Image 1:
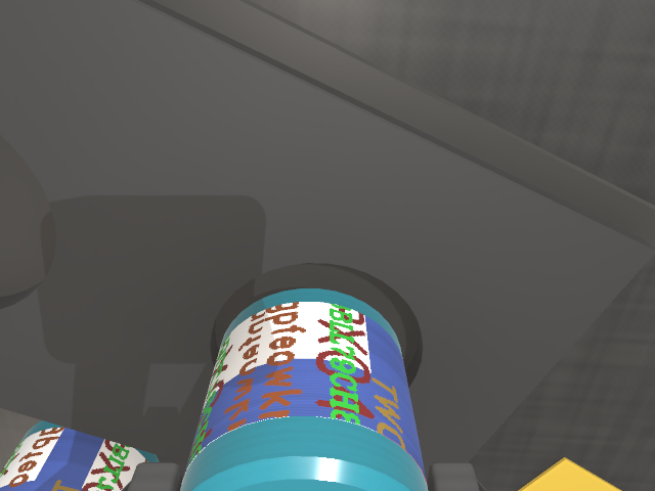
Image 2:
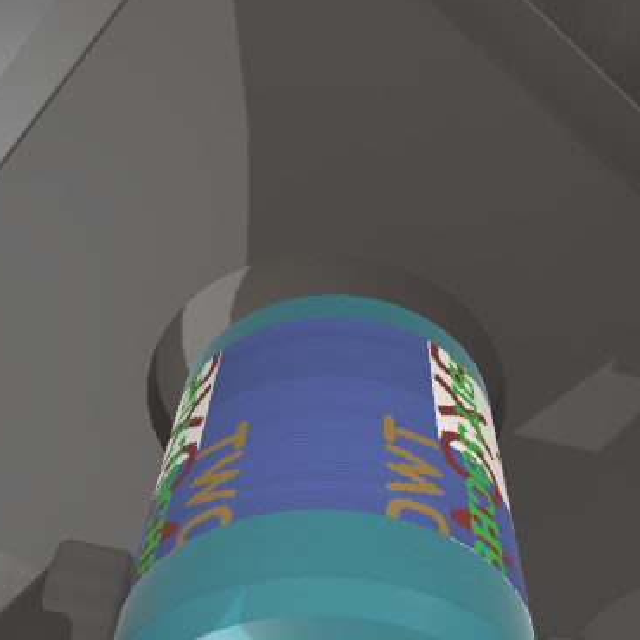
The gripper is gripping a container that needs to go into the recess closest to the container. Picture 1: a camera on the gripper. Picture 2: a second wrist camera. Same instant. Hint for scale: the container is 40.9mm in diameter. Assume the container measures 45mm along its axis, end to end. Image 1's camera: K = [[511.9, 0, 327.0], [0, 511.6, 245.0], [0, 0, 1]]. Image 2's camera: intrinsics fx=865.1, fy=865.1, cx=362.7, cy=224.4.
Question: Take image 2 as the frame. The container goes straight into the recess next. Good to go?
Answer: Yes. It's lined up and straight, so slide it straight in.
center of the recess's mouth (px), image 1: [316, 354]
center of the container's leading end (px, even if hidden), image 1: [311, 358]
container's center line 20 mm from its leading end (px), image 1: [308, 427]
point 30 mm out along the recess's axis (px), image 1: [313, 465]
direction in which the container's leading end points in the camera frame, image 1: [0.00, -0.48, 0.88]
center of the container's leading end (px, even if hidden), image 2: [336, 413]
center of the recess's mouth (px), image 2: [327, 407]
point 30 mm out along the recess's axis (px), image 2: [316, 596]
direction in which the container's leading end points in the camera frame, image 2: [0.00, -0.48, 0.88]
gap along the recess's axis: 1.2 mm
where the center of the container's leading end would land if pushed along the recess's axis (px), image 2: [336, 408]
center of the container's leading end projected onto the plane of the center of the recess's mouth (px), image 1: [311, 354]
